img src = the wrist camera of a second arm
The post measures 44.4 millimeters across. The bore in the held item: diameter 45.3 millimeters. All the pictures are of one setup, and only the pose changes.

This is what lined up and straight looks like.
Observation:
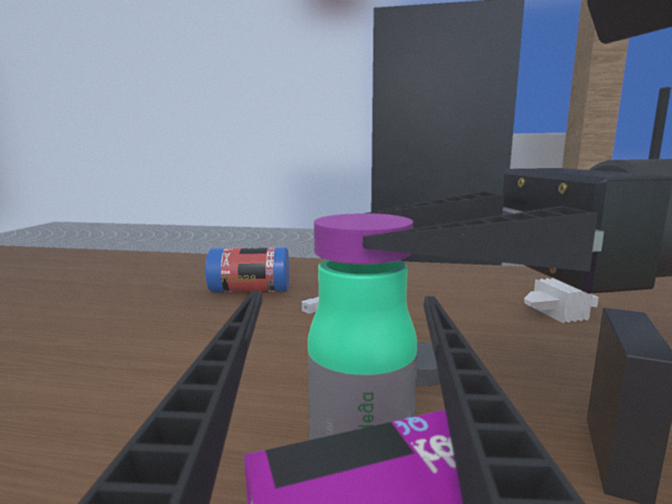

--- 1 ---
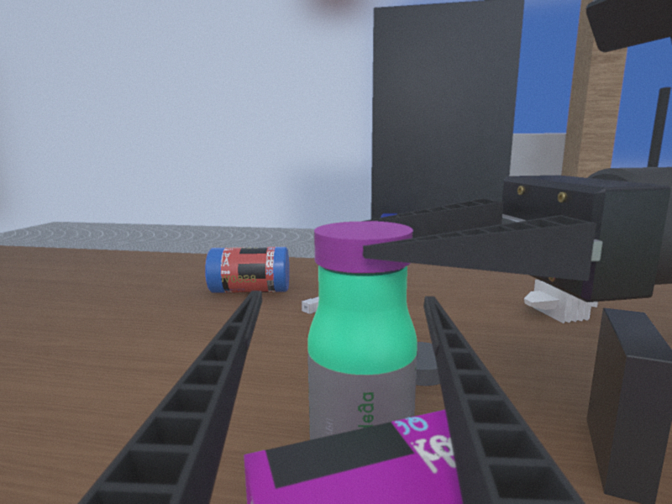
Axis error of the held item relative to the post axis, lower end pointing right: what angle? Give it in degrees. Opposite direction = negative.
0

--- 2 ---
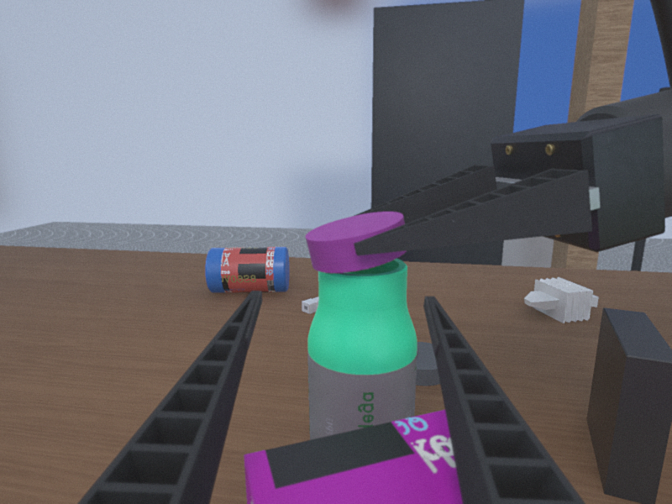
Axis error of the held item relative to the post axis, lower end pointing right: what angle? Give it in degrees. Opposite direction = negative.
12

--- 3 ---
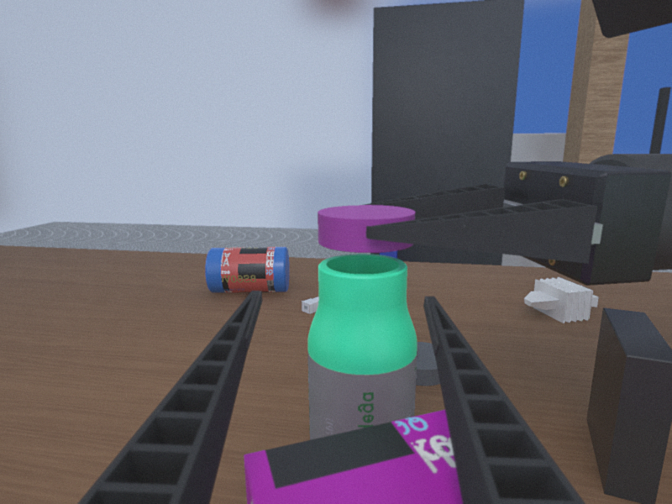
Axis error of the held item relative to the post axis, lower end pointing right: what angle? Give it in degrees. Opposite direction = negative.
0

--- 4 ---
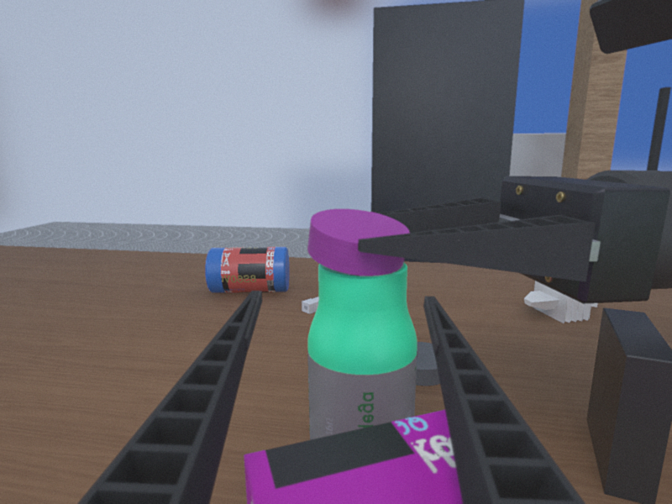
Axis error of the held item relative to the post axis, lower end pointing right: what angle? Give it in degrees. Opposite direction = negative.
-8

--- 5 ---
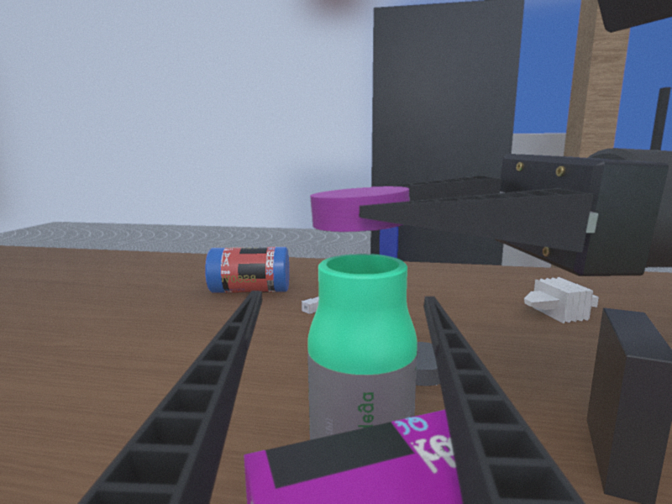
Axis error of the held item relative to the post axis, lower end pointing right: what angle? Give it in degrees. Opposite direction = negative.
4
